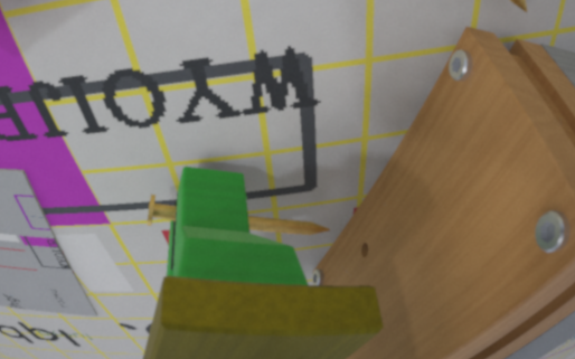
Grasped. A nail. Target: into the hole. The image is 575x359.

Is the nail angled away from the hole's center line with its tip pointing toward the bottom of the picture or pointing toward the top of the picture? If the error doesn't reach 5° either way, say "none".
none

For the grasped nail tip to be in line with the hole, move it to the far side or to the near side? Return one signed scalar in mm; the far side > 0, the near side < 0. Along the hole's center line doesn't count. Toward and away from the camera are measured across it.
3.6
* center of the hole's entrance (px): [364, 250]

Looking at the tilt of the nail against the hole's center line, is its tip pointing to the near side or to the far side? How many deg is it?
near side, 3°
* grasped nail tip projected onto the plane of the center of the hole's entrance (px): [372, 231]
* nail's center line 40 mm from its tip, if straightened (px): [154, 213]
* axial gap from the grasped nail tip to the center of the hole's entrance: 11.3 mm
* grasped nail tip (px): [329, 229]
